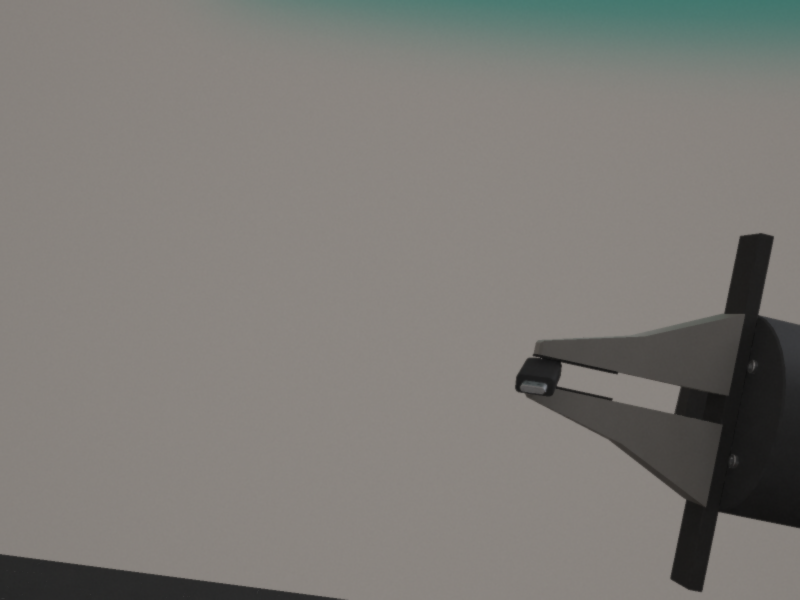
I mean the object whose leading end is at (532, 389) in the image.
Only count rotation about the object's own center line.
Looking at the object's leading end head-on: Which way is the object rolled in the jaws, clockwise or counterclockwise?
counterclockwise
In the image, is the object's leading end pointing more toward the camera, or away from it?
toward
